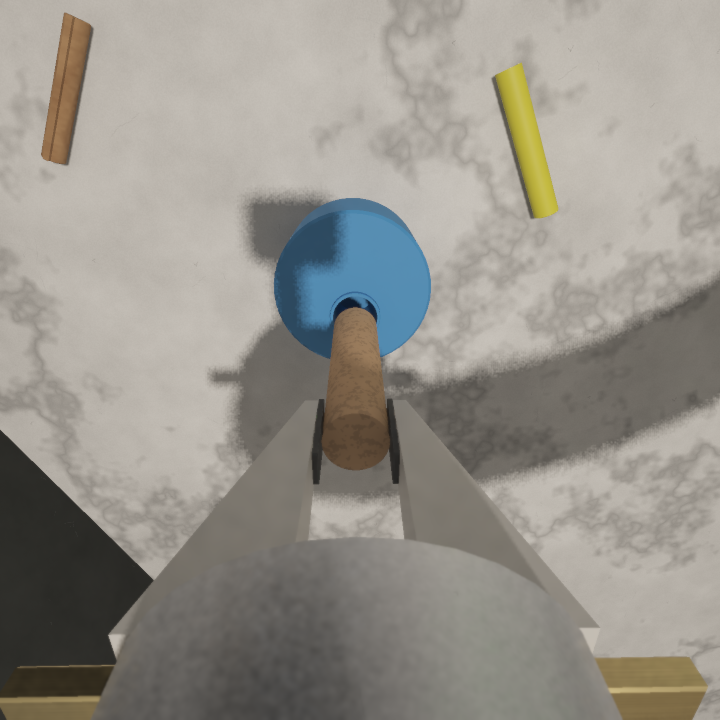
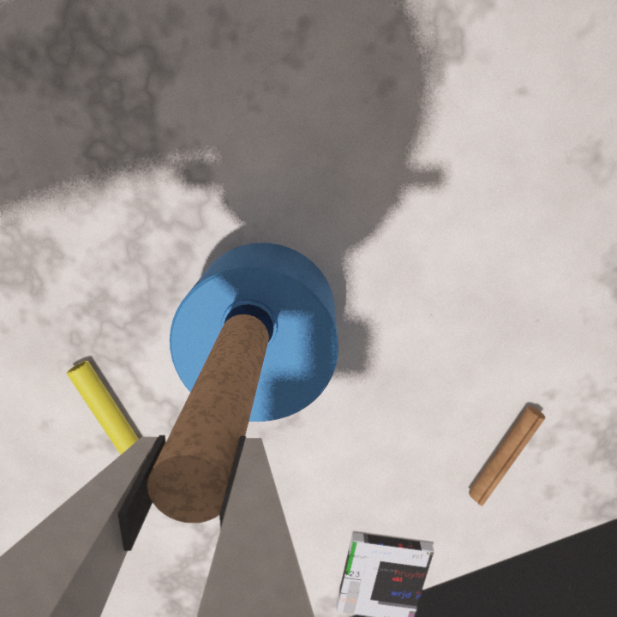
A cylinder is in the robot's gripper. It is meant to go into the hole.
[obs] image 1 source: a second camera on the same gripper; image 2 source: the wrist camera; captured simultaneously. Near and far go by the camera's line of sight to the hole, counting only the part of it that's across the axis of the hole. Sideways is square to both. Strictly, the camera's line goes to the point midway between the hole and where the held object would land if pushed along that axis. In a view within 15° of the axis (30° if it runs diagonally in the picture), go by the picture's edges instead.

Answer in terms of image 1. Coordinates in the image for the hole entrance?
(355, 317)

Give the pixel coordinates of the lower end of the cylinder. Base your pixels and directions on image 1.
(355, 327)

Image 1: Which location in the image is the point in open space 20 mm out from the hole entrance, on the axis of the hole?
(355, 331)

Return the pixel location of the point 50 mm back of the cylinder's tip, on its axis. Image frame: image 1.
(355, 370)

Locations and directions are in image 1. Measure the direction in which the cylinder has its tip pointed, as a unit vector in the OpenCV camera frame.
[-0.02, -0.42, 0.91]

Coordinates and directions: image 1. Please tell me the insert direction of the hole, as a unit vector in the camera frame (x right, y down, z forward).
[-0.02, -0.42, 0.91]

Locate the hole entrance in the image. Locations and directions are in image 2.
(248, 327)

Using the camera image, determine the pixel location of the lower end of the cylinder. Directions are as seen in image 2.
(244, 336)

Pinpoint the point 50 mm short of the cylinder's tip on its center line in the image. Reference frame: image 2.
(225, 391)

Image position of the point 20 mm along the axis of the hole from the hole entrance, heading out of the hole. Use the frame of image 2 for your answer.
(242, 344)

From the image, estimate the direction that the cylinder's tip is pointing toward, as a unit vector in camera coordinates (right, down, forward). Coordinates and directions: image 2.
[0.02, -0.34, 0.94]

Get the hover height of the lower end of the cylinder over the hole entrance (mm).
13 mm

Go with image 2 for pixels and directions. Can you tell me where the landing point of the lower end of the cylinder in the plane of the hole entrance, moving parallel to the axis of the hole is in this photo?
(248, 326)

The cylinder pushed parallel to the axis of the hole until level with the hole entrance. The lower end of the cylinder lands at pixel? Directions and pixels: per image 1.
(355, 319)

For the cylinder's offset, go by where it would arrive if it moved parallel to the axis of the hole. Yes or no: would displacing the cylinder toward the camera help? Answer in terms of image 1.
Yes

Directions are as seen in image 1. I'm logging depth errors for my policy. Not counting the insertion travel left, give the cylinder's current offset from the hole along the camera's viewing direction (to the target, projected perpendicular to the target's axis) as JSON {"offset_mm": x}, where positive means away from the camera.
{"offset_mm": 1}

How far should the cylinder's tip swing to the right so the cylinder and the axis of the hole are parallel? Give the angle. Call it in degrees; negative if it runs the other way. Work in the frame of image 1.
0

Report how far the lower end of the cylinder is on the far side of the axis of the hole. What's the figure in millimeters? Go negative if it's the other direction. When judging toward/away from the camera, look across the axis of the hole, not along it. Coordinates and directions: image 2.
-1

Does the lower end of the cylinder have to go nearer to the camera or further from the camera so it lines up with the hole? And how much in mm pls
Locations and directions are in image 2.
Further, 1 mm
